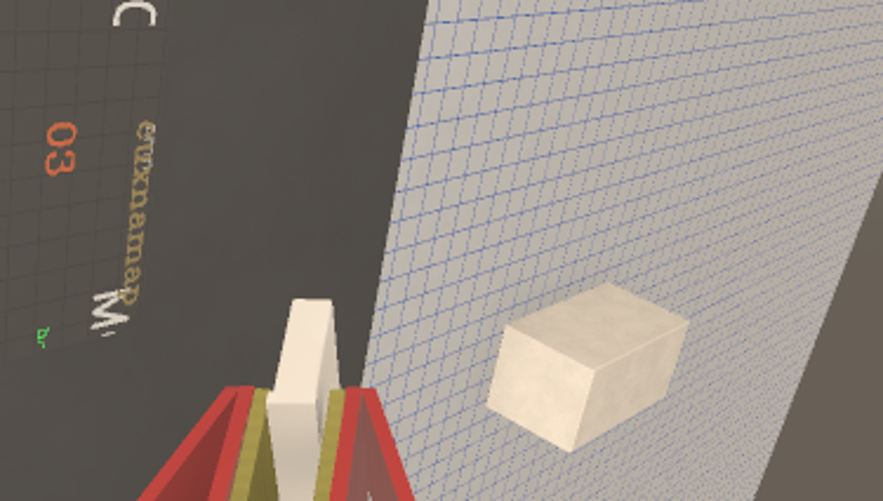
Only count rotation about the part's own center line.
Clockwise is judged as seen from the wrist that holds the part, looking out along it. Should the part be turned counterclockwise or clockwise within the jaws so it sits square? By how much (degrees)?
0 deg
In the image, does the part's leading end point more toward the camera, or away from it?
Away
